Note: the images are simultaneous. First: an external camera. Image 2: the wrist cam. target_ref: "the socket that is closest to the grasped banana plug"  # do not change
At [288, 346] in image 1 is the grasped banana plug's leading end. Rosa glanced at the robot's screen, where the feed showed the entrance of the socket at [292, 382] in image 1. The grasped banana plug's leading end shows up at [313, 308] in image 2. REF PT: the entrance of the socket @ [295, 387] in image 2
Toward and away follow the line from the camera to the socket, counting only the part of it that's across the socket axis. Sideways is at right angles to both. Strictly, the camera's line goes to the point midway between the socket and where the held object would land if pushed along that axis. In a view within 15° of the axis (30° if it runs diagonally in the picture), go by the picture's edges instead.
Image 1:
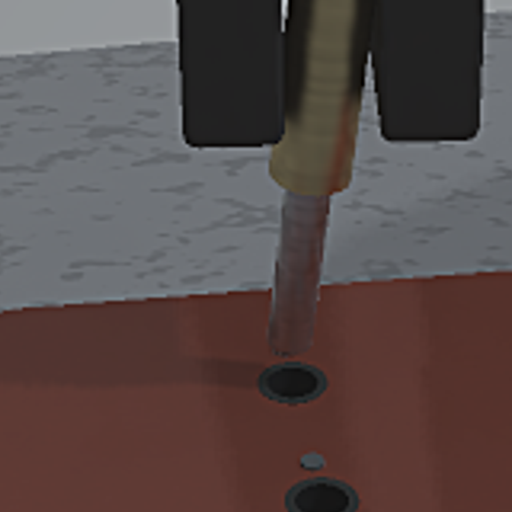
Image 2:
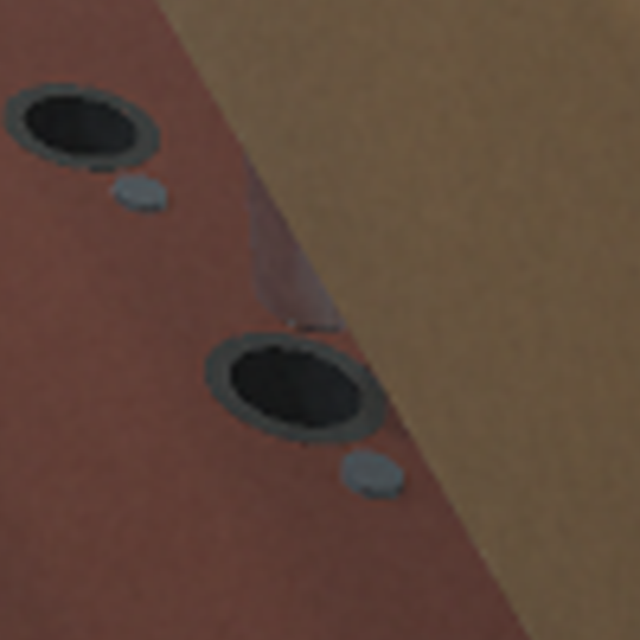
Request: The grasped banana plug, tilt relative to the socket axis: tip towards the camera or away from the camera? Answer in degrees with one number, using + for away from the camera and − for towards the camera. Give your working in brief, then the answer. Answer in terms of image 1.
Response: If it were straight, the grasped banana plug would be seen about 54° from end-on
It's seen about 55° from end-on
Its tail end leans 55 - 54 = 1° away from the camera, so its tip points towards the camera
Answer: -1

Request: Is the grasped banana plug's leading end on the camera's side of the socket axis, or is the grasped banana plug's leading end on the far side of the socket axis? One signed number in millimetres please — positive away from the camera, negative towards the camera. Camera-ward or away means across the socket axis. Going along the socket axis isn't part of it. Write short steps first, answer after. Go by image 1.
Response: Image 1: tip at [288, 346], socket at [292, 382]
Image 2: tip at [313, 308], socket at [295, 387]
Let g be the gap along the axis, d the offset away from image 1's camera, and s the offset to the right in image 1
s ≈ -0.3 mm
In image 1 it looks 3.2 mm out along the axis: 0.8 g + 0.59 d = 3.2
In image 2 it looks 2.7 mm out along the axis: 0.84 g - 0.51 d - 0.21 s = 2.7
Solving: g = 3.5 mm, d = 0.6 mm
Answer: 0.6

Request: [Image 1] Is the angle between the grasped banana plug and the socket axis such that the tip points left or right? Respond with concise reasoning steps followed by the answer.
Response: Tip at [288, 346]
30 mm back along its center line: [325, 48]
If it were straight, that would be at [288, 47]
The difference has a component of 37.3 px right
At about 12.32 px/mm, that's 37.3 / 12.32 = 3.0 mm
Its tail end leans asin(3.0 / 30) = 6° that way, so its tip points left
Answer: left

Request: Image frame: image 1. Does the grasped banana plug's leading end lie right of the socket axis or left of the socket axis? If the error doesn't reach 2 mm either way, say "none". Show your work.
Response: Tip at [288, 346], socket at [292, 382]
Gap along the axis ≈ 3.5 mm
Pushed straight in, it lands at [288, 378]
Its miss has a component of 3.8 px left
Scale that way ≈ 11.24 px/mm
Offset = 3.8 / 11.24 = 0.3 mm
Answer: none
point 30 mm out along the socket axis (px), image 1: [292, 89]
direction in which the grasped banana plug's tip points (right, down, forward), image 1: [-0.16, 0.80, 0.57]
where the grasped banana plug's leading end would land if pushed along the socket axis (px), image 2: [311, 399]

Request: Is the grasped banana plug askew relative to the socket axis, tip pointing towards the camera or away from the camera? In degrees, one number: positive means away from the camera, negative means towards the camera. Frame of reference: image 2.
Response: 3
